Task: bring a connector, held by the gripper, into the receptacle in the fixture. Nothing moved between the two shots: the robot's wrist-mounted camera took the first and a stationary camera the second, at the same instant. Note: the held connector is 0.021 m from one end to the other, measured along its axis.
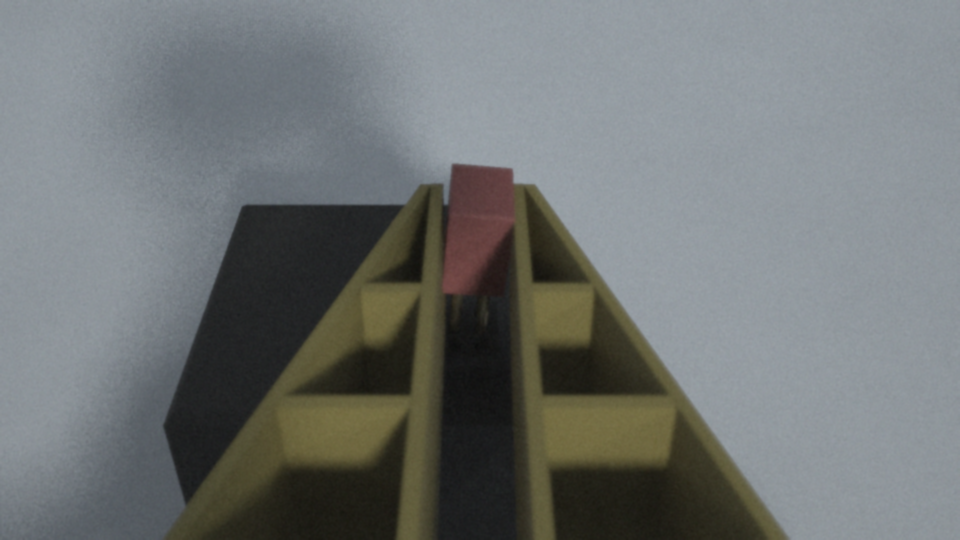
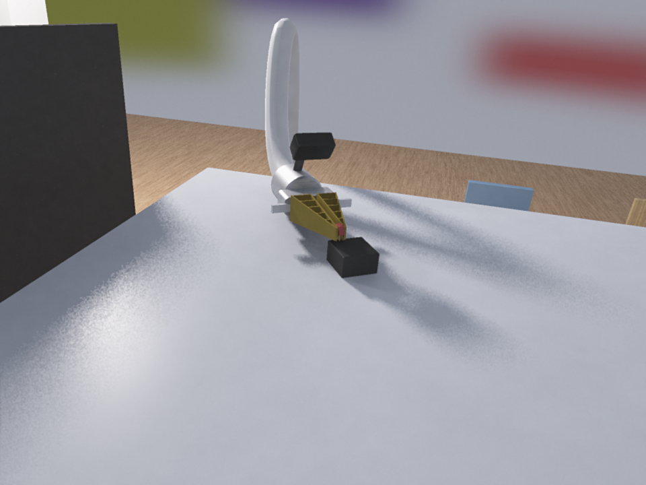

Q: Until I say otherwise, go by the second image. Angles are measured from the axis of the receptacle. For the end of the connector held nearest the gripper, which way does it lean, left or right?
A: left
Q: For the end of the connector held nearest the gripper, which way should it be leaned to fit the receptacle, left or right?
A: right
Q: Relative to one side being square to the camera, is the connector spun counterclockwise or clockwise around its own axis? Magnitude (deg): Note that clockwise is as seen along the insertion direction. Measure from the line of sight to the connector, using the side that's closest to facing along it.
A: Hard to tell from this view: somewhere between 1 deg clockwise and 71 deg counterclockwise. I'd look again from closer, or from another side.
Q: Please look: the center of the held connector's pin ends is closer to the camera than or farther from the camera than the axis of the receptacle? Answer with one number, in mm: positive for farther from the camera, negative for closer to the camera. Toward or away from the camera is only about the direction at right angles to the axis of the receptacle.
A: -0.7
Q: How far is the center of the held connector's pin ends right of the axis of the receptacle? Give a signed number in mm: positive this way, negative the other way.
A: 0.3
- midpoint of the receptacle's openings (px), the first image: [467, 328]
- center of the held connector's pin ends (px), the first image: [467, 312]
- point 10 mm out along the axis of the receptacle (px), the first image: [467, 271]
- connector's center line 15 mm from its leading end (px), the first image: [478, 225]
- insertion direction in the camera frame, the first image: [0.00, 0.80, 0.60]
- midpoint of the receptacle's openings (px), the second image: [339, 240]
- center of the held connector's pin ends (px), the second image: [340, 239]
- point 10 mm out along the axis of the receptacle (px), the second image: [340, 233]
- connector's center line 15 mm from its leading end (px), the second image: [339, 228]
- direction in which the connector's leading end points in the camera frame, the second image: [0.04, 0.91, 0.42]
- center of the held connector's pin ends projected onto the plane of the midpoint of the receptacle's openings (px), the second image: [339, 240]
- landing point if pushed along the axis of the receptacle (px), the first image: [467, 325]
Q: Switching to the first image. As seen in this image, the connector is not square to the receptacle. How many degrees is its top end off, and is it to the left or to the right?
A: 6 degrees, to the right
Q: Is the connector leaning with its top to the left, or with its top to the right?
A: Top to the right
